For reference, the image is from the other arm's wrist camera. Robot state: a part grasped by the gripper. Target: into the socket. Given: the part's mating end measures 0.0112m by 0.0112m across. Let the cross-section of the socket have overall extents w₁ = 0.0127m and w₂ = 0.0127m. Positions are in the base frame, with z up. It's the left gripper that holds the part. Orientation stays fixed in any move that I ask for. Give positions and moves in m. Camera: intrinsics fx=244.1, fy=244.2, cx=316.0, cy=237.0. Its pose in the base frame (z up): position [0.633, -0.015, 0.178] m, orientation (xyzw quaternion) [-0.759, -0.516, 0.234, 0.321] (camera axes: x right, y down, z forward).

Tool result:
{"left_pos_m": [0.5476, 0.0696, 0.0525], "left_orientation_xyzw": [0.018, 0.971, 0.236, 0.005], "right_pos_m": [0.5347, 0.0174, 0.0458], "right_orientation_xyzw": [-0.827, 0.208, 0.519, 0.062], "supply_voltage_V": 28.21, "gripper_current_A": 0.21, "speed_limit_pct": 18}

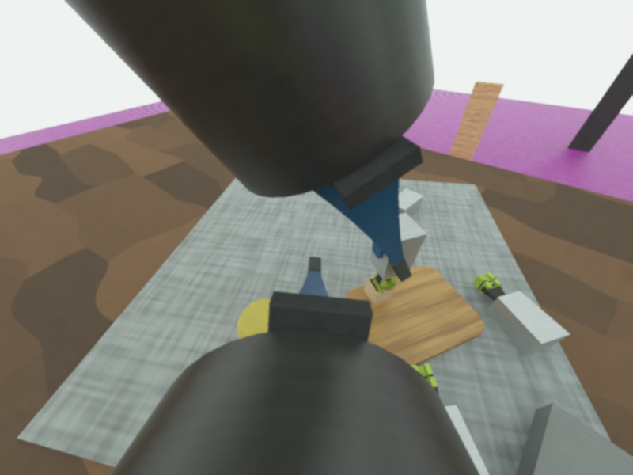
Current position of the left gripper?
[0.5476, 0.0696, 0.0525]
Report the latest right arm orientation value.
[-0.827, 0.208, 0.519, 0.062]
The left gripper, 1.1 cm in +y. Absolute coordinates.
[0.5476, 0.0806, 0.0525]
